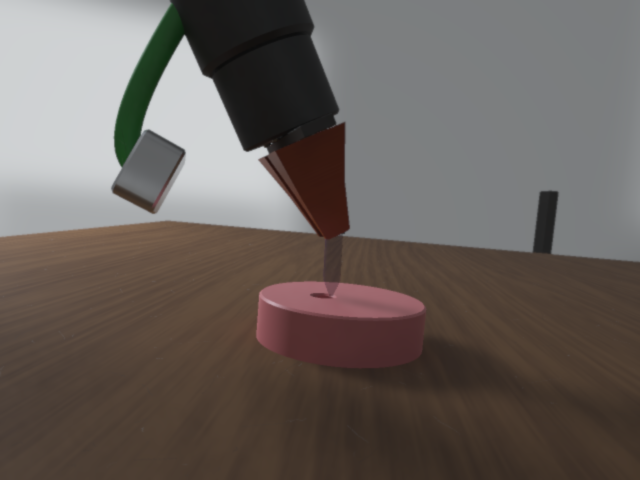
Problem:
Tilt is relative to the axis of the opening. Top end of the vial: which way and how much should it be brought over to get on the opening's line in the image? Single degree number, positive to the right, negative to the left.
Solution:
1.8°
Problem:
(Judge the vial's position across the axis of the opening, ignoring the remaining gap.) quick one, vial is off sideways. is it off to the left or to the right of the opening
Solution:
to the right
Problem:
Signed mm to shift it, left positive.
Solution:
5 mm
